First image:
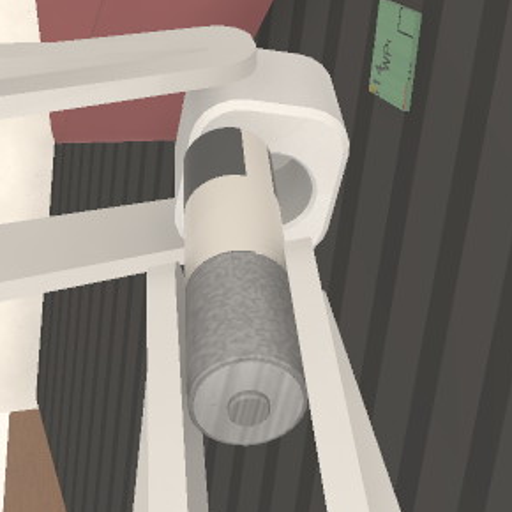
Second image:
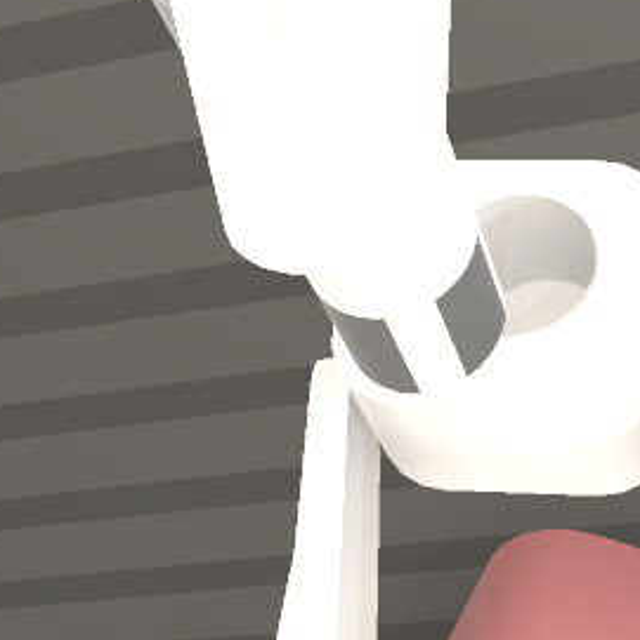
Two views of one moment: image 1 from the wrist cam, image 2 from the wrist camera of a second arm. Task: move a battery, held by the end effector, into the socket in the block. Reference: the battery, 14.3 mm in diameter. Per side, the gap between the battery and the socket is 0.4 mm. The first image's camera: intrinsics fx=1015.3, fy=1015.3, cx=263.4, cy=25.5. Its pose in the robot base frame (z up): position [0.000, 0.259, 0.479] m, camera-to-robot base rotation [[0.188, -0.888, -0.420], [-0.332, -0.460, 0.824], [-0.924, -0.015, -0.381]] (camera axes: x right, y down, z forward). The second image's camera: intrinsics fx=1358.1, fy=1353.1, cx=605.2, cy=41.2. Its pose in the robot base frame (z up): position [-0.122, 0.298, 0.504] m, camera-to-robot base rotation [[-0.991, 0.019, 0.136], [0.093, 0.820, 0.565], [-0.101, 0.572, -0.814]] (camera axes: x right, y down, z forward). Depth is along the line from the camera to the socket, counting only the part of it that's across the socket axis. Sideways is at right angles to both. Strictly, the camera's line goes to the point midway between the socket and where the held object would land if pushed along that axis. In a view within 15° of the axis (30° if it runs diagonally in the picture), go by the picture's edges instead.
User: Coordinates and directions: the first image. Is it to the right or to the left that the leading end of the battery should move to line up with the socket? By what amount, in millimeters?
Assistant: 6.0 mm right
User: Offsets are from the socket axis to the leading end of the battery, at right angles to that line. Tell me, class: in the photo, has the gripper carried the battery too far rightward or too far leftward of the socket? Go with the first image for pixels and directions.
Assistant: It has carried it too far leftward.
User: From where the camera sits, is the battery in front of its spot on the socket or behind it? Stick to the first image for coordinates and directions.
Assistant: in front
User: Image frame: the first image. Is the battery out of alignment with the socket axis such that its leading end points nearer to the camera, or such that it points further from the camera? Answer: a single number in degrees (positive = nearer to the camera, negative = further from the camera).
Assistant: 0
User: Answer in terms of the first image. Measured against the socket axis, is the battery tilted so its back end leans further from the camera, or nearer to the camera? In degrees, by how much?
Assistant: 0°
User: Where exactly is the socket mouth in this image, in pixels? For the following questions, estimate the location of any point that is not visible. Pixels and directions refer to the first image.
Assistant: (268, 193)
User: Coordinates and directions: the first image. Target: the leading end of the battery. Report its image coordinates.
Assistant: (227, 163)
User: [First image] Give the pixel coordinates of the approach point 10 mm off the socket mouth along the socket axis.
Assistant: (273, 231)
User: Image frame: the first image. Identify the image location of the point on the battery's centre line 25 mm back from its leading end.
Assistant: (236, 264)
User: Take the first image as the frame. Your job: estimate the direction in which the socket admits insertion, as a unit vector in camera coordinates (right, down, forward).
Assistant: [-0.08, -0.44, 0.89]
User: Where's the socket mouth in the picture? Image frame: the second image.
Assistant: (515, 257)
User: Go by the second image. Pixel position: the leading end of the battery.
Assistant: (427, 321)
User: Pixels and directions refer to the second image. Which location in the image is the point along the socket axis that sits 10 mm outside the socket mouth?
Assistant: (497, 197)
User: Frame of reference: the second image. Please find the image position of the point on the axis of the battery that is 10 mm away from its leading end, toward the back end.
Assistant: (400, 263)
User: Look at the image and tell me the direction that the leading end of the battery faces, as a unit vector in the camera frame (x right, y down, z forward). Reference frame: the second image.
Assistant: [0.12, 0.64, 0.76]
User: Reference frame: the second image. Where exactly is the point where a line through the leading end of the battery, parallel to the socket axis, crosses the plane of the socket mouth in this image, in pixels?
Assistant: (433, 335)
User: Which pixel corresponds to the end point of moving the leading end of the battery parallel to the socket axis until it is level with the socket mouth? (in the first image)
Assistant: (226, 155)
